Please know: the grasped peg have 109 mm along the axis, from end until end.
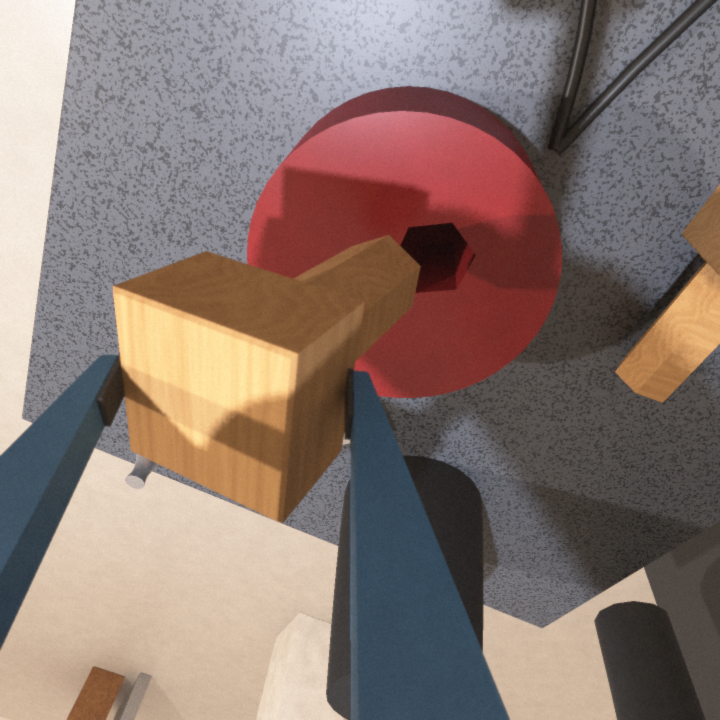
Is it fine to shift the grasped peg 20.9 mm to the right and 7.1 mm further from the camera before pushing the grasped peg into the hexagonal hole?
Not yet. Swing the grasped peg's back end 18° to the right and 8° further from the camera, pivoting on its leading end. Twist it 15° clockwise, as seen from its back end. Then make that move, and slide it straight in.
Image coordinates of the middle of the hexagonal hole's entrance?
(433, 259)
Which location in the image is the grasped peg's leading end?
(382, 276)
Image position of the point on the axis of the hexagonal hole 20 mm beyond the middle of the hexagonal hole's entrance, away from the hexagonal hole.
(433, 280)
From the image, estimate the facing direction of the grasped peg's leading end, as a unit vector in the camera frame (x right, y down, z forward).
[0.42, -0.41, 0.81]
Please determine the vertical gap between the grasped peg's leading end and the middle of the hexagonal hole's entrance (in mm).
34.2 mm
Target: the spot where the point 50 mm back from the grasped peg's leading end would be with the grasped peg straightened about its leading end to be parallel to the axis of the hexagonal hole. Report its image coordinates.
(368, 348)
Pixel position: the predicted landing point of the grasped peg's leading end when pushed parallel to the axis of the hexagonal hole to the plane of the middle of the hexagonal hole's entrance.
(388, 241)
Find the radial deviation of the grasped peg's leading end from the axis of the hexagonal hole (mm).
22.1 mm
